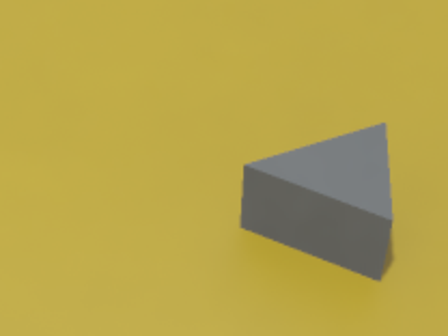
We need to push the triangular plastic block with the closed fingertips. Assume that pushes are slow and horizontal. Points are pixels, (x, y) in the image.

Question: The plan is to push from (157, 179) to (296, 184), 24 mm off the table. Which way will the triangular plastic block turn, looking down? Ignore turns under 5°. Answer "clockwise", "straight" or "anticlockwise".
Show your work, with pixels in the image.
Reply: In the image, it goes mostly right.
The center of mass is at (335, 200). Projected to the push's height, it's at (338, 186).
The push's line passes through the center of mass.
Pushing right, through the center of mass, slides it with almost no turn.
Answer: straight
